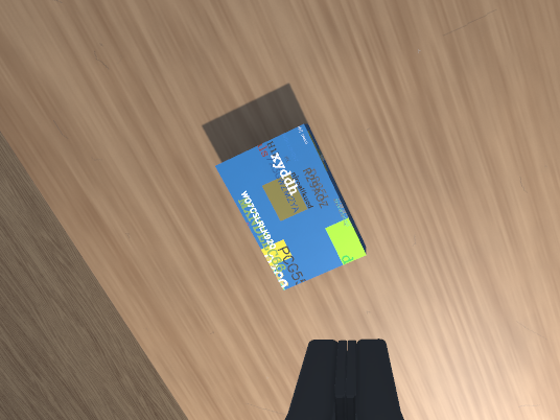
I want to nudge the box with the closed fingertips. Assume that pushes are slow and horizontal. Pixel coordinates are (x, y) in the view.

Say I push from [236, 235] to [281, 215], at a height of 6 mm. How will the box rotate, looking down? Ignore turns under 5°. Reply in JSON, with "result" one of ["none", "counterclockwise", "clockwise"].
{"result": "none"}
